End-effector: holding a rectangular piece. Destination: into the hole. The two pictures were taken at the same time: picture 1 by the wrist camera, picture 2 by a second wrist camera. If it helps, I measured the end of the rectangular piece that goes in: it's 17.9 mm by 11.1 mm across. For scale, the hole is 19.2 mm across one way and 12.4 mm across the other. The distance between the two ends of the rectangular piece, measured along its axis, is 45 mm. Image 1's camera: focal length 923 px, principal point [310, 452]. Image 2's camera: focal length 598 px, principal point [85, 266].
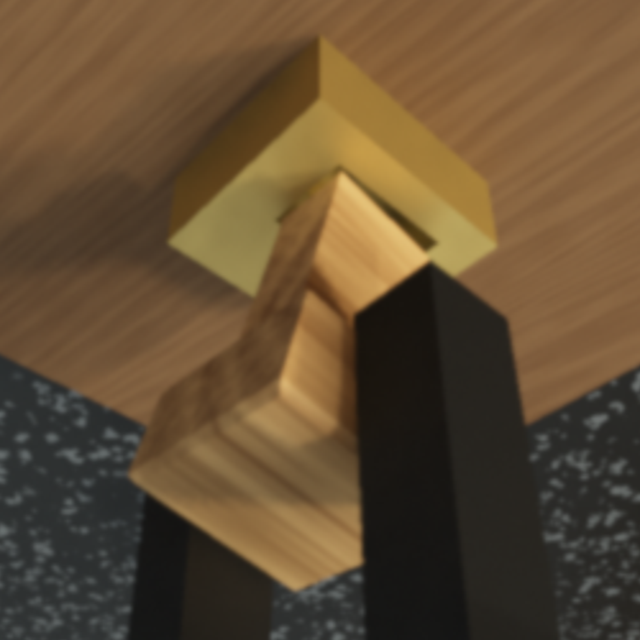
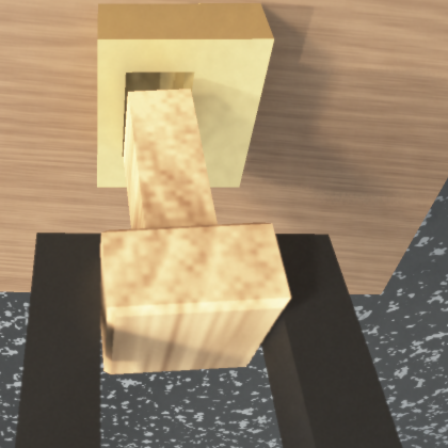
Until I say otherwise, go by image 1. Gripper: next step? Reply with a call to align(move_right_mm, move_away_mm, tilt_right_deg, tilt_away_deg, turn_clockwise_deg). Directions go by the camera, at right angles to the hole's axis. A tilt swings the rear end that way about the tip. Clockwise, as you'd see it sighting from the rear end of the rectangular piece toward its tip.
align(-0.1, 0.4, 11, 6, 0)
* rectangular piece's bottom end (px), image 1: [359, 241]
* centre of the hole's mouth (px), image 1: [358, 231]
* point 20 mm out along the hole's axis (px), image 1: [362, 343]
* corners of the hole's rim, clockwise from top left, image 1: [274, 220], [339, 164], [439, 243], [374, 290]
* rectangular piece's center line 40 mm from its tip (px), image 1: [297, 470]
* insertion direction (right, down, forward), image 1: [0.00, -0.82, 0.57]
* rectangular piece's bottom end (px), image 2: [154, 125]
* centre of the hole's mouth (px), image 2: [156, 117]
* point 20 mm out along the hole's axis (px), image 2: [163, 185]
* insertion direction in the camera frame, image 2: [0.02, -0.75, 0.66]
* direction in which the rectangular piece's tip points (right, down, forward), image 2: [-0.06, -0.87, 0.49]
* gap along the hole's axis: 2 mm
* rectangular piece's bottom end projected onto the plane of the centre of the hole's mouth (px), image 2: [154, 118]
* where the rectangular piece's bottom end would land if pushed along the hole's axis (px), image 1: [358, 229]
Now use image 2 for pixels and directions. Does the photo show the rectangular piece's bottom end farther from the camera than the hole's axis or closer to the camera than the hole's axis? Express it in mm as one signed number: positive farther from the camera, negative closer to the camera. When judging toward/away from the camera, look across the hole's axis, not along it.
0
